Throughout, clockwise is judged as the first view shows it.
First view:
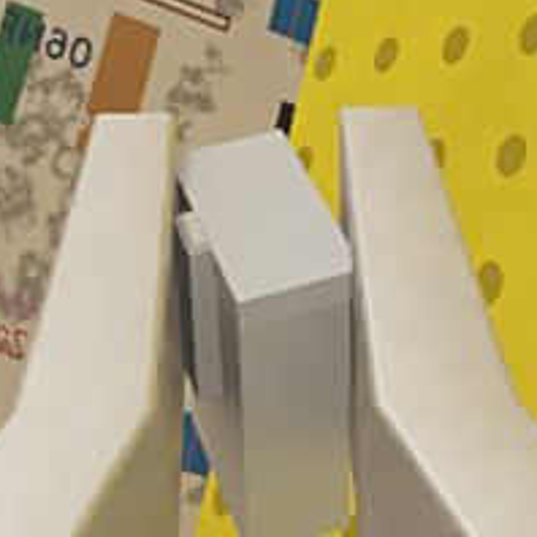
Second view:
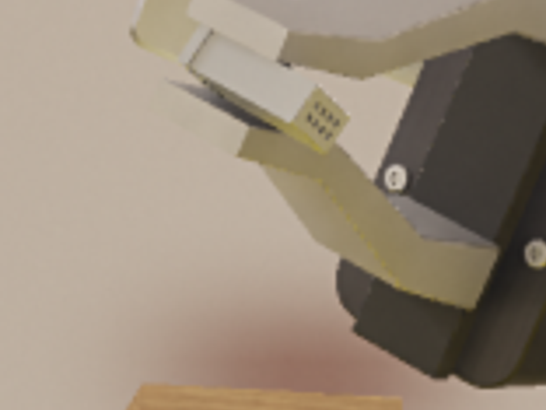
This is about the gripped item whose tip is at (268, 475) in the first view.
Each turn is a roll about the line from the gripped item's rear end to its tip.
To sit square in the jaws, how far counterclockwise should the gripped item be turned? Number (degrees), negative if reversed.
-19

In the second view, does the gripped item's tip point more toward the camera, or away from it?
toward
